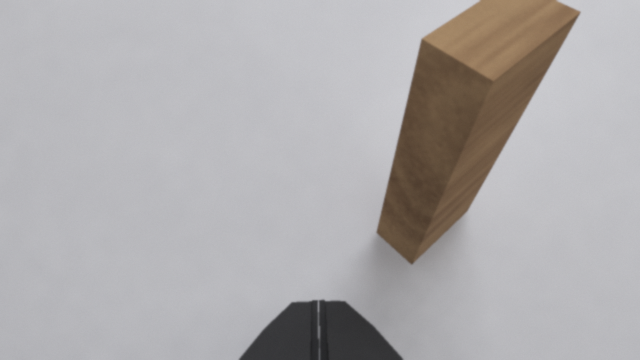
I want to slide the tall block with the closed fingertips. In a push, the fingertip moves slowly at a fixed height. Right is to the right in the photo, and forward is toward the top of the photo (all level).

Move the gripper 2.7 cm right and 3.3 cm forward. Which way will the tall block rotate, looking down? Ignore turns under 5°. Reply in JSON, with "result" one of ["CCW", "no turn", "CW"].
{"result": "CW"}

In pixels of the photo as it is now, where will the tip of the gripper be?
(401, 206)

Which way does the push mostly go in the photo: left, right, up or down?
up

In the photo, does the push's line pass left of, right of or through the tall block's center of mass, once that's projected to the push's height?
Left of it
